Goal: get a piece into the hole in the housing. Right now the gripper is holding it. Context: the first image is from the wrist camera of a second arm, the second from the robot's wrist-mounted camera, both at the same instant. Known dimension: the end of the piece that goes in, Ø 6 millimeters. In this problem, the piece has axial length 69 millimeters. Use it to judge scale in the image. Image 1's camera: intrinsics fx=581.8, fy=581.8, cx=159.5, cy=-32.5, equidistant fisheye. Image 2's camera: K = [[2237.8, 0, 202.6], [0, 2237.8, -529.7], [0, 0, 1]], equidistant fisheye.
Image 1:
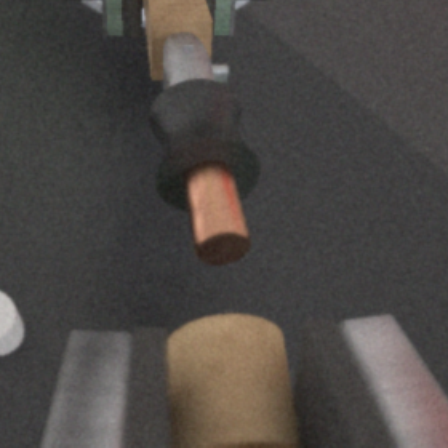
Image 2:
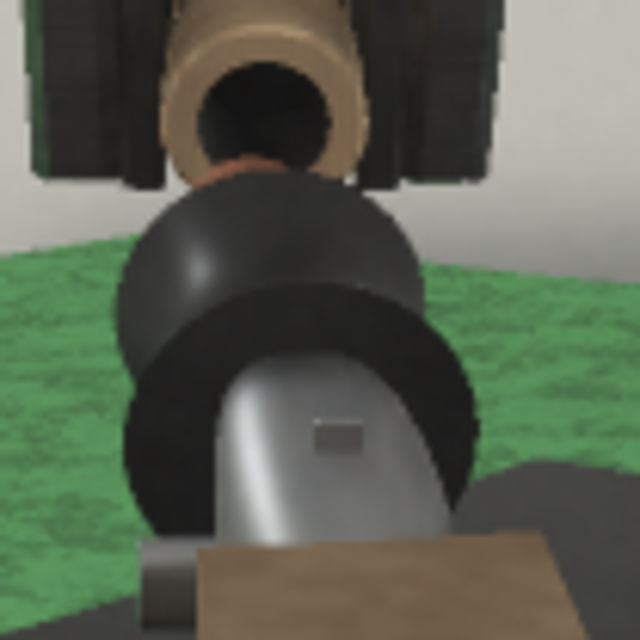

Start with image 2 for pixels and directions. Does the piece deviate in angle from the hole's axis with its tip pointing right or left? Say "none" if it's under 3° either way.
Left
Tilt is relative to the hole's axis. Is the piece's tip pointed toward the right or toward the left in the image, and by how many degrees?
Toward the left, 4°
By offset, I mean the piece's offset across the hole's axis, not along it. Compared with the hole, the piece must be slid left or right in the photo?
Right
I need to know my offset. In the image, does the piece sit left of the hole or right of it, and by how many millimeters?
Left of it, 1 mm
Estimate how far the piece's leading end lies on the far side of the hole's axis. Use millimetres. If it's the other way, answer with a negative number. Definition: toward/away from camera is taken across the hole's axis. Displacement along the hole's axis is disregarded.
+1
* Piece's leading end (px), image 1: [223, 249]
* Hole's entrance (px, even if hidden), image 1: [224, 341]
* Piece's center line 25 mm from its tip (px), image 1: [193, 107]
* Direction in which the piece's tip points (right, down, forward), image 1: [0.08, 0.40, -0.91]
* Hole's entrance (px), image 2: [264, 124]
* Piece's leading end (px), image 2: [248, 217]
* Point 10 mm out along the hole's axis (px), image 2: [266, 193]
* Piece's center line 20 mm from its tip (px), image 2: [293, 409]
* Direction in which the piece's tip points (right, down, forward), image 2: [-0.06, -0.03, 1.00]
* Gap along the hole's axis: 12 mm
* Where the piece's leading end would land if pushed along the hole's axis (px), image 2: [247, 135]
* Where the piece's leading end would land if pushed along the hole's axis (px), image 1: [232, 344]
